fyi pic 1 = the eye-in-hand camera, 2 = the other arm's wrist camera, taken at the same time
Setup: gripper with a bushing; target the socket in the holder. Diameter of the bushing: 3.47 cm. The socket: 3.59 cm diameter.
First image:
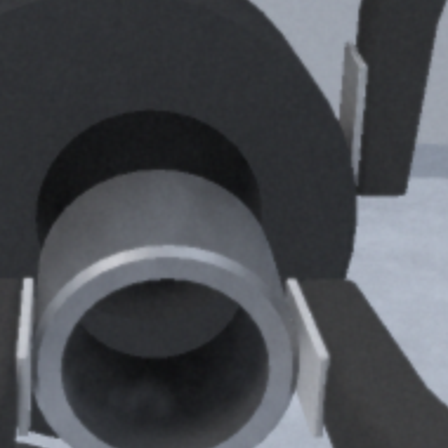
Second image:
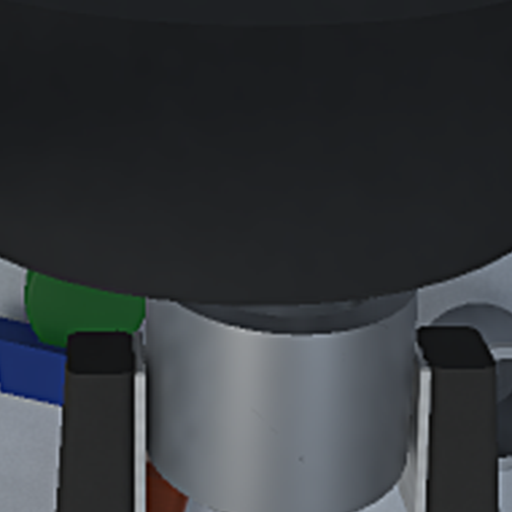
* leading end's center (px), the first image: (155,278)
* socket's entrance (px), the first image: (148,218)
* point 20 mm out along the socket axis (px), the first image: (157,270)
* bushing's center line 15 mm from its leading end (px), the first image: (160,328)
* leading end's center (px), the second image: (281,261)
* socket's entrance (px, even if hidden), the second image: (286,161)
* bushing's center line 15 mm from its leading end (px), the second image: (277,366)
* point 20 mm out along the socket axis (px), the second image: (283,310)
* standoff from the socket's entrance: 15.1 mm
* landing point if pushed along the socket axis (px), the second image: (284,150)
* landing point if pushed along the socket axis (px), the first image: (149,239)
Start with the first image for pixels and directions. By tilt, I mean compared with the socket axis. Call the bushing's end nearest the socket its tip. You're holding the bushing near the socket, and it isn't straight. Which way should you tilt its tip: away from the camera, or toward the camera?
away
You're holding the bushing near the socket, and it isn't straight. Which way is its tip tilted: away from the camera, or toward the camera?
toward
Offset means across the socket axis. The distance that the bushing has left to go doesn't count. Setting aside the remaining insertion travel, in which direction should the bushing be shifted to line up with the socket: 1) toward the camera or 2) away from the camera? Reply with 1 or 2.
1
